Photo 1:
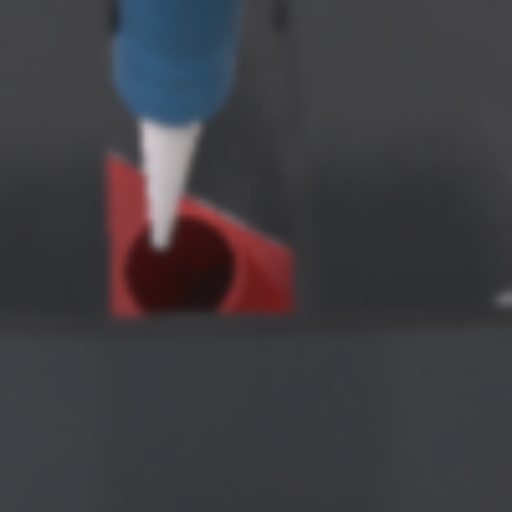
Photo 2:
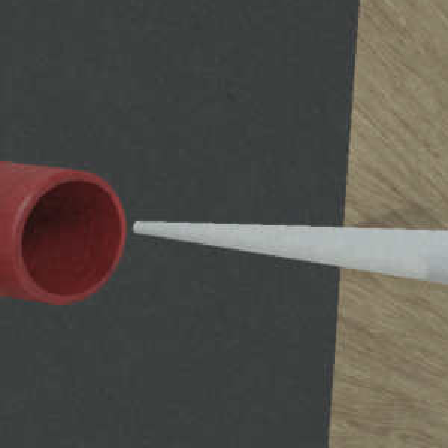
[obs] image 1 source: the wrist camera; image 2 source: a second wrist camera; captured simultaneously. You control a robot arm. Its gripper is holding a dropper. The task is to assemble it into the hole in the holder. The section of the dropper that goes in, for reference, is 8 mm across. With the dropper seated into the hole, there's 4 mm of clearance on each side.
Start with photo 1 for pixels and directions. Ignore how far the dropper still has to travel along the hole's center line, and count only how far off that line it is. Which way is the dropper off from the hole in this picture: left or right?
left
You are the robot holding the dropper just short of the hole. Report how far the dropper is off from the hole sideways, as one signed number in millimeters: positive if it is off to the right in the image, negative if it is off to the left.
-1 mm
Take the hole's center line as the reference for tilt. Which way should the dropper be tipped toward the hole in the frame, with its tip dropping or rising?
rising
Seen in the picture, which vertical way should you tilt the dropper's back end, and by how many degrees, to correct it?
Down, 12°
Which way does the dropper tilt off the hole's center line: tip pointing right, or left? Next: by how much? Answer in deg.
Left, 12 degrees
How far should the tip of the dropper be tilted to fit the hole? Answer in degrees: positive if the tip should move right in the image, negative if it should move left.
+12°
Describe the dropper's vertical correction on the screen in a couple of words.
Move it down
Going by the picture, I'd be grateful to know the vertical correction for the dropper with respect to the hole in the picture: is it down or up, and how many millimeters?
Down, 2 mm
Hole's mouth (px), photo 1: (179, 269)
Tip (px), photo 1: (160, 241)
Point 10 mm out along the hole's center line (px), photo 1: (167, 257)
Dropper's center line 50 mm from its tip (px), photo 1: (175, 59)
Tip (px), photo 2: (136, 227)
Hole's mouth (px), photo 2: (74, 237)
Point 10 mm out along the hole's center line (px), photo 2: (137, 246)
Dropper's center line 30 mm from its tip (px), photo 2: (363, 249)
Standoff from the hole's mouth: 9 mm
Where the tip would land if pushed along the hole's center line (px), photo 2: (81, 219)
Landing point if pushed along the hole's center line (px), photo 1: (172, 252)
